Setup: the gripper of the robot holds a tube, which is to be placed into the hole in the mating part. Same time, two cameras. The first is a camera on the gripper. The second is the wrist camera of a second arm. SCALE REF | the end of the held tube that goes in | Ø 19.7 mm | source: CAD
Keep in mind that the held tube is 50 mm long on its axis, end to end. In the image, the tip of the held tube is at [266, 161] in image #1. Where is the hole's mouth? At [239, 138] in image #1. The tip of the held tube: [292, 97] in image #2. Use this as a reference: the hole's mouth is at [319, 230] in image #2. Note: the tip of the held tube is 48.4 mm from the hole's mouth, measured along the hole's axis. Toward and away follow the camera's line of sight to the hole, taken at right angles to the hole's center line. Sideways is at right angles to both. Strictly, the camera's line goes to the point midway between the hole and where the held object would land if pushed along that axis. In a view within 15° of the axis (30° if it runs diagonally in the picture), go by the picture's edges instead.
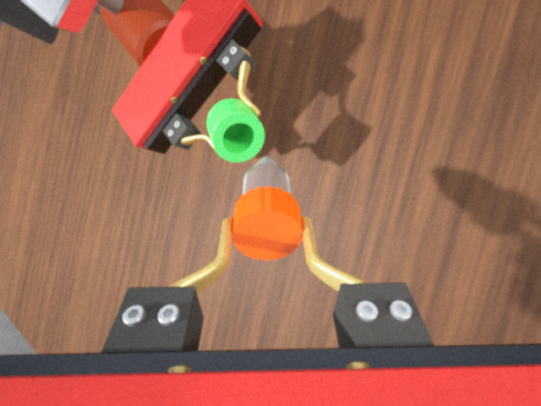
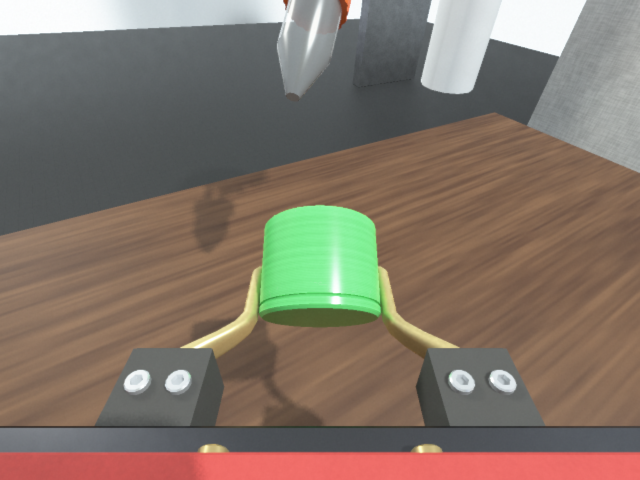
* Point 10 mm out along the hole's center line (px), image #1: [242, 145]
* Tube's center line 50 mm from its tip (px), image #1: [267, 236]
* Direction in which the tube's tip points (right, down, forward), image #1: [-0.02, -0.63, 0.78]
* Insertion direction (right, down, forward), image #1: [-0.30, -0.59, 0.75]
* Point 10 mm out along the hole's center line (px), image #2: [319, 201]
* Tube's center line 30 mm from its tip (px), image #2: [311, 24]
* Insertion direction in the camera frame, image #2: [0.00, 0.93, -0.38]
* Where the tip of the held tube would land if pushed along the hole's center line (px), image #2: [287, 224]
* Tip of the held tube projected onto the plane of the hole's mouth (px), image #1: [243, 122]
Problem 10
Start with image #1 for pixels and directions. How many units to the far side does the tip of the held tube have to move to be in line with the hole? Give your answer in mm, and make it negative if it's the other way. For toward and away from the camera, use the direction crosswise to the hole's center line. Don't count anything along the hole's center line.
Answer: 7.9
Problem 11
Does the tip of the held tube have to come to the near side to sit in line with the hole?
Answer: No
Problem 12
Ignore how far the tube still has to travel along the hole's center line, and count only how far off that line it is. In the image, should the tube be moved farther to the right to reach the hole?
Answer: No
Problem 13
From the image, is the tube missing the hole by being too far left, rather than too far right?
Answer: No
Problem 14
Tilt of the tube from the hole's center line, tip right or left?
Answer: Right
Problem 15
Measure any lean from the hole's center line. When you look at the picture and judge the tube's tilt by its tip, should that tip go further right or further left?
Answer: The tip should go further left.
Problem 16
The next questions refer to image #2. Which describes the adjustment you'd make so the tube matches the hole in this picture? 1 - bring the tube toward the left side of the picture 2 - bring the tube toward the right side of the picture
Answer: 2
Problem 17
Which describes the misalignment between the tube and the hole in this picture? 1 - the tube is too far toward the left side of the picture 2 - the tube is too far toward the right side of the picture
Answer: 1
